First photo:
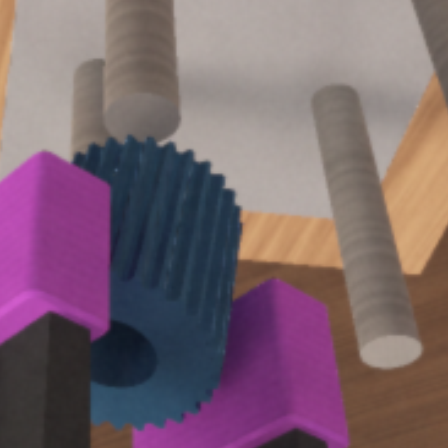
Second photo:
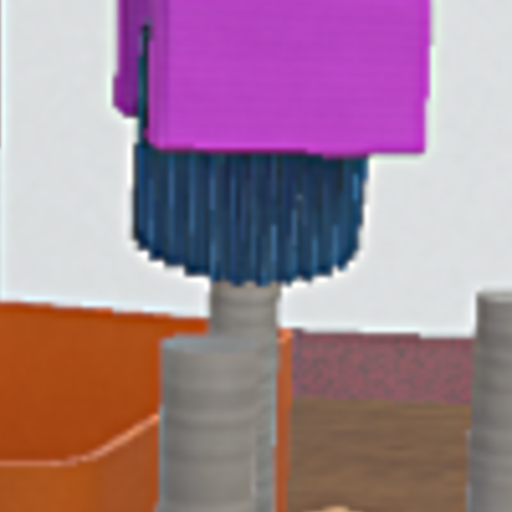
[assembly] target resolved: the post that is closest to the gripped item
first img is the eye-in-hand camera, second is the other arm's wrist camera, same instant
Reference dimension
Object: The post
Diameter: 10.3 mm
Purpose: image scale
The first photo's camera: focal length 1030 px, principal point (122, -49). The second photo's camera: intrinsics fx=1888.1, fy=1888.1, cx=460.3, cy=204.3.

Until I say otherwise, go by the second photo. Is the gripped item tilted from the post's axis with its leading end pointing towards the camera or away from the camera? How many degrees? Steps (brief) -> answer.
If it were straight, the gripped item would be seen about 81° from end-on
It's seen about 66° from end-on
Its tail end leans 81 - 66 = 15° towards the camera, so its leading end points away from the camera
So: away, 15°
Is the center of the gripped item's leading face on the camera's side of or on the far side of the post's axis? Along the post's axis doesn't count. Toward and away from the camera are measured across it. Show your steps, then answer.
The second photo: leading end at (245, 237), post at (210, 343)
The first photo: leading end at (146, 212), post at (142, 119)
Let g be the gap along the axis, d the offset away from the second photo's camera, and s the offset to the right in the second photo
s ≈ 3.3 mm
In the second photo it looks 11.4 mm out along the axis: 0.98 g + 0.2 d = 11.4
In the first photo it looks 0.3 mm across the axis (right is positive): 0.62 d - 0.79 s = 0.3
Solving: g = 10.7 mm, d = 4.7 mm
So: far side
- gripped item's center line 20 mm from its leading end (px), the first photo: (114, 334)
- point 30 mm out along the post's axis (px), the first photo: (147, 323)
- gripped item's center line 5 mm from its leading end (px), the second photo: (249, 195)
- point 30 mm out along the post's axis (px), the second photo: (219, 59)
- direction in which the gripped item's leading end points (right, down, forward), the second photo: [-0.12, 0.92, 0.38]
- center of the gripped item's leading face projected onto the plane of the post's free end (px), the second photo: (242, 335)
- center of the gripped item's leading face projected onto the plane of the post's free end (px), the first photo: (145, 148)
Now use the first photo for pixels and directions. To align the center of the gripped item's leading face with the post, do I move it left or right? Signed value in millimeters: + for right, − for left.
-0.3
